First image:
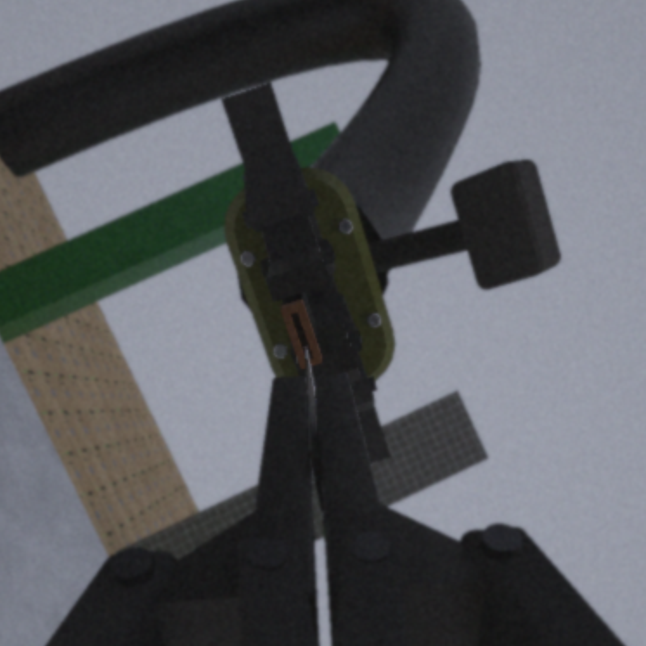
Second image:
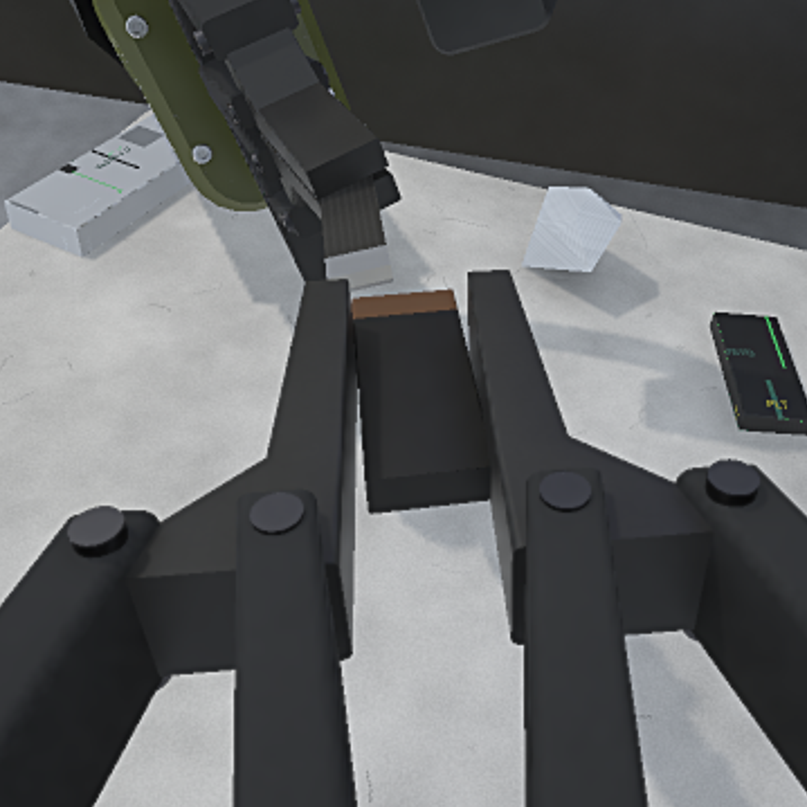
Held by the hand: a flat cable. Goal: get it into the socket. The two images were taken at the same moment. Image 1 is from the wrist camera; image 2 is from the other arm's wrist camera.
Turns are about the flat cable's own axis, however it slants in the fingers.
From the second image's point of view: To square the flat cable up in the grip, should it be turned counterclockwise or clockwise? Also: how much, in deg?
Counterclockwise, 7.2°
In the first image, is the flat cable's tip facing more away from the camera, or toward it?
Away
